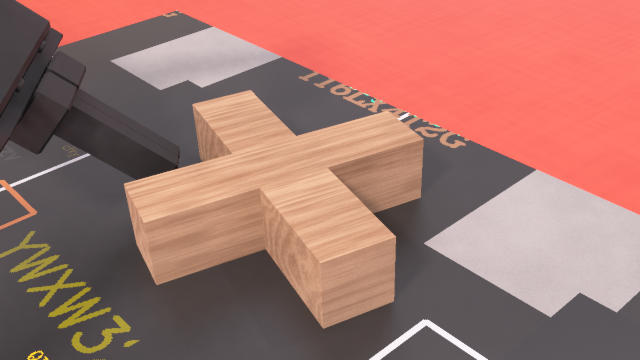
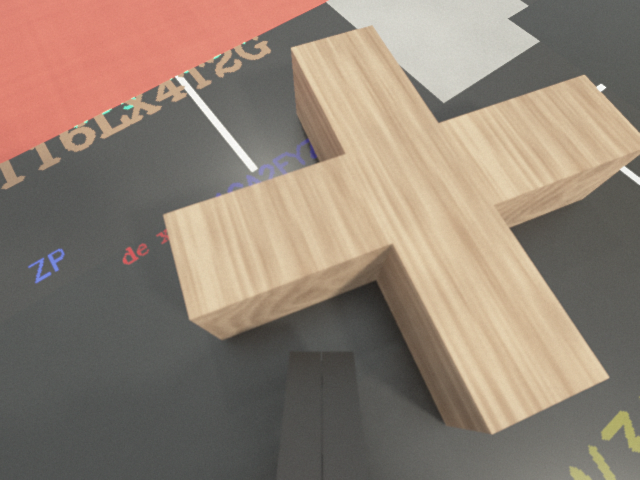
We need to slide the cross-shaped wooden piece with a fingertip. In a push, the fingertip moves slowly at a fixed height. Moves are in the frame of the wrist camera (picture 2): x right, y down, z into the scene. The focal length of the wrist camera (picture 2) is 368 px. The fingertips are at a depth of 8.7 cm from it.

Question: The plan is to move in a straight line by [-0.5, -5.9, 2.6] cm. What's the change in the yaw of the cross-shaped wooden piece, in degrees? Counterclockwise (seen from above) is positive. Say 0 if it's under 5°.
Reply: -40
